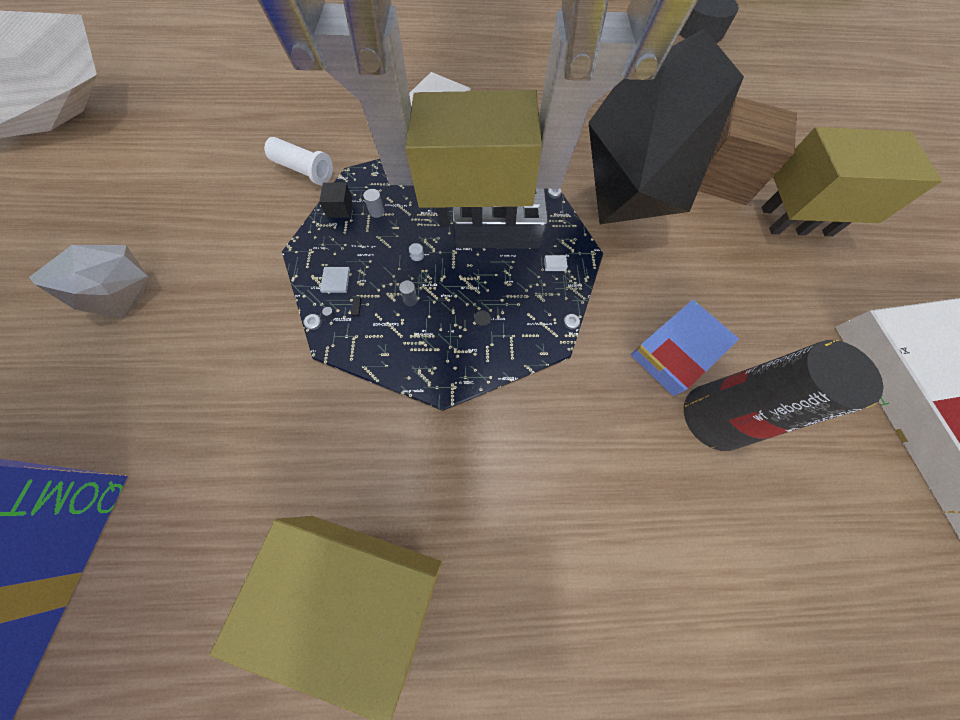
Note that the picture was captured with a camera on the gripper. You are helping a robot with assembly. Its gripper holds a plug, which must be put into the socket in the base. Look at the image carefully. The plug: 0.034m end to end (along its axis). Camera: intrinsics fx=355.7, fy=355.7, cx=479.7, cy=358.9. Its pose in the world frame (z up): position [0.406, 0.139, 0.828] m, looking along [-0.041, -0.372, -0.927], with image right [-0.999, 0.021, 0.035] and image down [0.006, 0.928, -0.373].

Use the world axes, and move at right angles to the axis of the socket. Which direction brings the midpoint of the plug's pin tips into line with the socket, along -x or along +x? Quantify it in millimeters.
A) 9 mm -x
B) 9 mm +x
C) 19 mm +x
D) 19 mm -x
A

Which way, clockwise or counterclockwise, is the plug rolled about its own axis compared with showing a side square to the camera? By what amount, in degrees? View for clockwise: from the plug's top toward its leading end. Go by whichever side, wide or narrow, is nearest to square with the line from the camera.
Clockwise, 3°

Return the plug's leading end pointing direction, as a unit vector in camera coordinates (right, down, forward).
[0.03, 0.41, 0.91]

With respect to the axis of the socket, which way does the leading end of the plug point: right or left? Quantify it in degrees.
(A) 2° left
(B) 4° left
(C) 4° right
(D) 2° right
C

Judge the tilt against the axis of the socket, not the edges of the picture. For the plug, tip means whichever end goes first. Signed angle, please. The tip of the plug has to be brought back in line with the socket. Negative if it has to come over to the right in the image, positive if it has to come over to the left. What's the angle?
4°

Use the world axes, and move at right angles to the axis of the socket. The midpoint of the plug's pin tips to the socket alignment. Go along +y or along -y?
-y

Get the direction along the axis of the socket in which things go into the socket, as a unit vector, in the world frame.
[0.00, 0.00, -1.00]

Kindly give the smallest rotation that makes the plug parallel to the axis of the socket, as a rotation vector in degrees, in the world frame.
[-2, -3, 0]

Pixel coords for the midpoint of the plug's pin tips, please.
(477, 210)

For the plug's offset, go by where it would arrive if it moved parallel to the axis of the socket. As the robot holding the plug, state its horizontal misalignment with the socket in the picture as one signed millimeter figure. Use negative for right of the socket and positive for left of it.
+8 mm

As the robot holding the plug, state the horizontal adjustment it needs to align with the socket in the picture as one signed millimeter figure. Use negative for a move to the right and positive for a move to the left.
-8 mm

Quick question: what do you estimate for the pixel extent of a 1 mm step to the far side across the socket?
2.0

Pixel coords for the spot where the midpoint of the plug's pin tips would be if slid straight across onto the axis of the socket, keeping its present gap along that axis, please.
(500, 196)

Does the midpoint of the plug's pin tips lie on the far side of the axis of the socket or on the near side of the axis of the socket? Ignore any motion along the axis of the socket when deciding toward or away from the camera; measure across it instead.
Near side

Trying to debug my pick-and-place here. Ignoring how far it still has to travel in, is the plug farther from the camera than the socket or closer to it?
Closer

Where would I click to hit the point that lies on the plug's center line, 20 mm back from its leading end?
(475, 161)

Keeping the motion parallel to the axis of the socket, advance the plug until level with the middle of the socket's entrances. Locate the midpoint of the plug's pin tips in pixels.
(477, 213)

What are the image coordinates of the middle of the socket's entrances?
(499, 198)

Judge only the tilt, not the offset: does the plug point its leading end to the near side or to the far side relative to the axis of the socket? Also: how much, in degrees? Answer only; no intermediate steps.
Near side, 2°

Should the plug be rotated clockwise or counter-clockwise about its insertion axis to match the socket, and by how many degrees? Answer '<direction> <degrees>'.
counter-clockwise 2

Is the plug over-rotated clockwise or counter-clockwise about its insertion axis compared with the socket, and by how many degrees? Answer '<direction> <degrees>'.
clockwise 2

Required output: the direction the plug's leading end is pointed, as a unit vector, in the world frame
[-0.06, 0.04, -1.00]

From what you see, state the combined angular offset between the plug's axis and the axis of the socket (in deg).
4°
